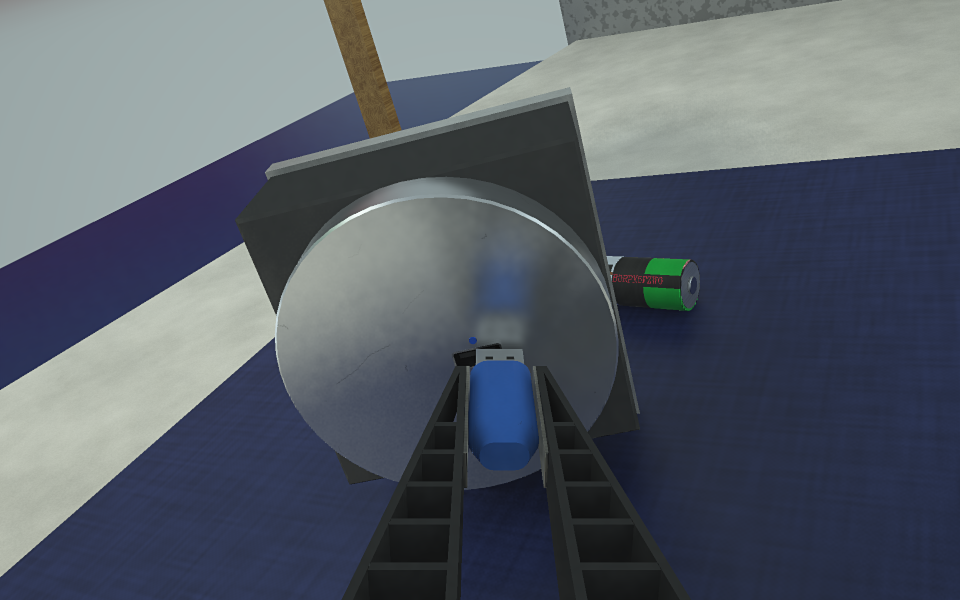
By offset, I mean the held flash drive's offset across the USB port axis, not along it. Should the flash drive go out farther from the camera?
Yes
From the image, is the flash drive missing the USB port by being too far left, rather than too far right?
No
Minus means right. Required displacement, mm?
5.4 mm
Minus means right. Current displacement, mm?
-5.4 mm
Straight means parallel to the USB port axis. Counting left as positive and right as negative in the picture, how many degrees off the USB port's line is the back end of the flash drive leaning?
-2°
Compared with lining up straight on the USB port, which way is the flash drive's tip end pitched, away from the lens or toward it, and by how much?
Away from the lens, 6°
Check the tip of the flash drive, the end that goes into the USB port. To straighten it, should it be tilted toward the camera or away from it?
Toward the camera
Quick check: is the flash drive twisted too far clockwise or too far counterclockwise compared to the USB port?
clockwise
